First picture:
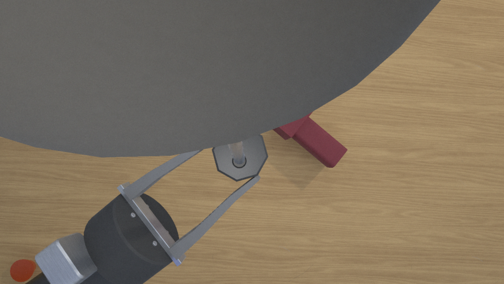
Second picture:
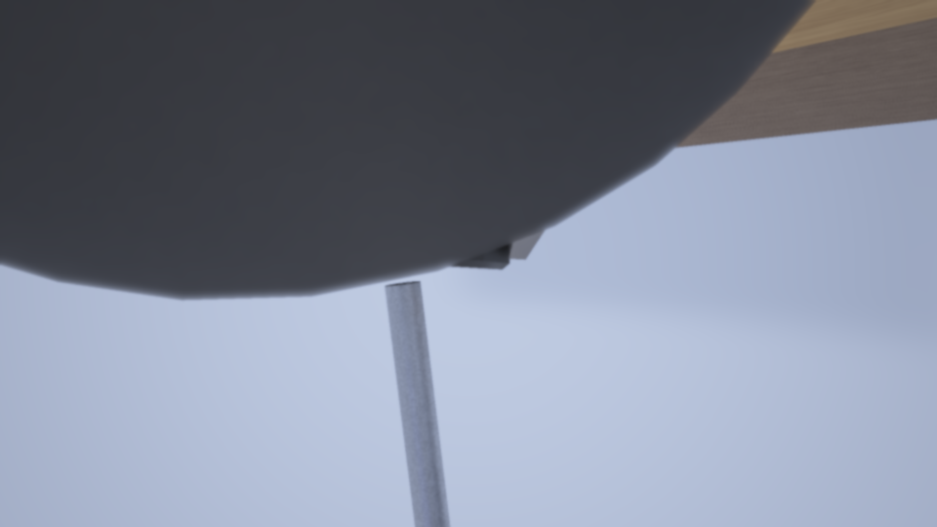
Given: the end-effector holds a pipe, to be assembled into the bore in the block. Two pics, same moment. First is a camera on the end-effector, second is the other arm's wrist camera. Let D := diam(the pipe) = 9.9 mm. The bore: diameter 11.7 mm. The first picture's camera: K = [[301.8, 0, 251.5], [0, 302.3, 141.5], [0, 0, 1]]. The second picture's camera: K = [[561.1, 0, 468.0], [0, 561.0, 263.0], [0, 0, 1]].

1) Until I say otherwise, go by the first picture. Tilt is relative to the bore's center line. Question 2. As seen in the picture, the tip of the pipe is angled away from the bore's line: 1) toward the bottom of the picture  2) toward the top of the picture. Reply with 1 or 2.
1
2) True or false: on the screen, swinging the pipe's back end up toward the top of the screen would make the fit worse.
True
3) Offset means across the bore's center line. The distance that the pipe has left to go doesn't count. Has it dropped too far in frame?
No
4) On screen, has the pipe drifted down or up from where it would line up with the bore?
Up
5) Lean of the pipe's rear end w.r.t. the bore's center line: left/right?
Left
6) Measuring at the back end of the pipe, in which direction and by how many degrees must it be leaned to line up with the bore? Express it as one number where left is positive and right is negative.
-3°
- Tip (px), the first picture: (239, 158)
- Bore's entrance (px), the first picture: (239, 161)
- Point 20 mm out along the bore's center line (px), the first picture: (239, 161)
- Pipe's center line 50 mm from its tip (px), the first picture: (235, 146)
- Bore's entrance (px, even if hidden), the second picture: (397, 263)
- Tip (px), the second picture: (402, 283)
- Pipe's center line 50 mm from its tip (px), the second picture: (424, 460)
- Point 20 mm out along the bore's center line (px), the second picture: (393, 337)
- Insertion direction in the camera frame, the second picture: [0.06, -1.00, 0.01]
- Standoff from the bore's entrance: 5.3 mm
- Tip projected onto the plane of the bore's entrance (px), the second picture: (403, 264)
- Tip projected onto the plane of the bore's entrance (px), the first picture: (239, 158)
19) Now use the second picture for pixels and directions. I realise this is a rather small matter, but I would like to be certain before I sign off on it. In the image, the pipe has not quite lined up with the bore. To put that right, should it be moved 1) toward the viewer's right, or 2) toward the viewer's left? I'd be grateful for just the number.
2
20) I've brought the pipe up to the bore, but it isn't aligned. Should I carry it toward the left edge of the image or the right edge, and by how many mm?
The left edge, 1.7 mm
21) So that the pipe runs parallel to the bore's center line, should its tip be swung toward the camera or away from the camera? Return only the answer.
Away
